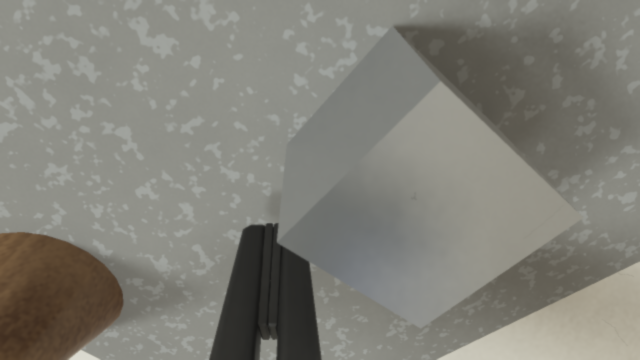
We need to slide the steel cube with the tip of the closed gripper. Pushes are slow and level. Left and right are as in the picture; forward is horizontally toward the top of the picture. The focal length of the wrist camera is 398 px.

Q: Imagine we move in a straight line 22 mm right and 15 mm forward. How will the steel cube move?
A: It slides along with almost no turn.

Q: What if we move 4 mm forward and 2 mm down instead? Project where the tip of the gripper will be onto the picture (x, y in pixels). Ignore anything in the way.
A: (275, 216)

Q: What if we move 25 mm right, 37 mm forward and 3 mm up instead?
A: (377, 109)

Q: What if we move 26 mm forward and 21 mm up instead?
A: (259, 196)
